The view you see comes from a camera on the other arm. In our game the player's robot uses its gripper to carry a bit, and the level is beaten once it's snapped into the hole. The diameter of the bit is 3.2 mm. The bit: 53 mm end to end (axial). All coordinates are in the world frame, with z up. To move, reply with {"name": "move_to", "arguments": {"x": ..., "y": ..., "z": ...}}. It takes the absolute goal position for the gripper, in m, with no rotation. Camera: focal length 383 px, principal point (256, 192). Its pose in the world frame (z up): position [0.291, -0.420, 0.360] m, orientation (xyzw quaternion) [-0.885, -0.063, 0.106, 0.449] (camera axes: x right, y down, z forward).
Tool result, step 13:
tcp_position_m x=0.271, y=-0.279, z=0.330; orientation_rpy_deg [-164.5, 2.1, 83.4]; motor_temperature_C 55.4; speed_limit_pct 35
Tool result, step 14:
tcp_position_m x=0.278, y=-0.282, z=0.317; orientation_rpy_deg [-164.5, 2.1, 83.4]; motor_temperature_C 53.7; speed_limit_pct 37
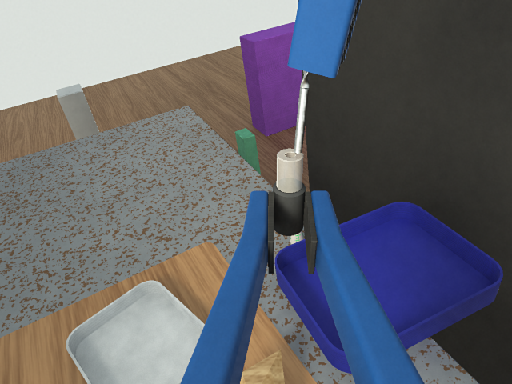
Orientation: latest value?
[-164.5, 2.1, 83.4]

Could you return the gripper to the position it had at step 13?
{"name": "move_to", "arguments": {"x": 0.271, "y": -0.279, "z": 0.330}}

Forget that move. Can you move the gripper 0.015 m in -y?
{"name": "move_to", "arguments": {"x": 0.278, "y": -0.297, "z": 0.317}}
